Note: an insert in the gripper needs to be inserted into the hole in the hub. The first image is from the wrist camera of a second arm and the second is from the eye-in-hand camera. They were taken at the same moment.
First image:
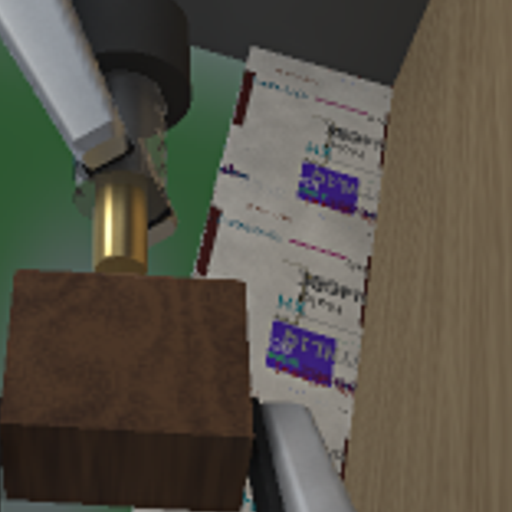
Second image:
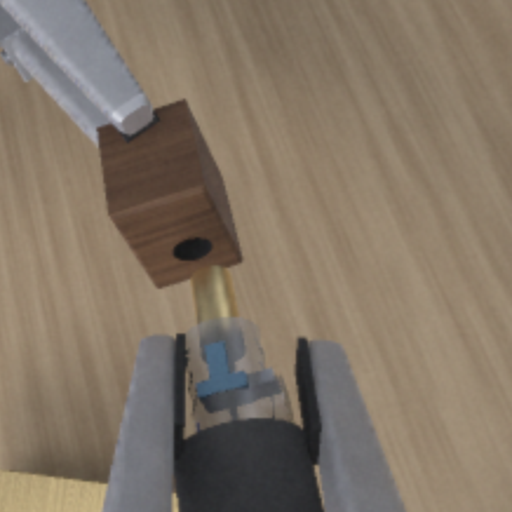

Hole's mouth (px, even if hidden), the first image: (153, 319)
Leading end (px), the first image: (120, 271)
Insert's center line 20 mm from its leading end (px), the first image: (121, 150)
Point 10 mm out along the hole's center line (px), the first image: (154, 253)
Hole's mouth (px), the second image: (192, 249)
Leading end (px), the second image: (210, 276)
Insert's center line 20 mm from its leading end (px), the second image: (229, 387)
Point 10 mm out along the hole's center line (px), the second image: (202, 298)
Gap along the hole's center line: 9 mm
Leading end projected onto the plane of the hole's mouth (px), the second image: (201, 233)
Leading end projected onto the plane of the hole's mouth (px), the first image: (118, 331)
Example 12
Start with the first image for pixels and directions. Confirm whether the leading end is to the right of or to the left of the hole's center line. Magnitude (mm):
4 mm left
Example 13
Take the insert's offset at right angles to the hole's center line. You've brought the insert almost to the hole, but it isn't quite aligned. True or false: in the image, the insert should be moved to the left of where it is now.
False
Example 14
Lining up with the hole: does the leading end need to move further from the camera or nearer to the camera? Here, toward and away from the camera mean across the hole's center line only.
Nearer
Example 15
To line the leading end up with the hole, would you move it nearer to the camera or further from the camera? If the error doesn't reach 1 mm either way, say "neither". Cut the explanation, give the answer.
Nearer
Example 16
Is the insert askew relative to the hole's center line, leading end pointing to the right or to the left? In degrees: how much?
1 deg right
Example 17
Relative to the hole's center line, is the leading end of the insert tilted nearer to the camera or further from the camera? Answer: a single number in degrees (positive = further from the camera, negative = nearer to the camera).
2
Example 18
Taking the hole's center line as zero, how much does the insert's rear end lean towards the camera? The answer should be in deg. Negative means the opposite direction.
2
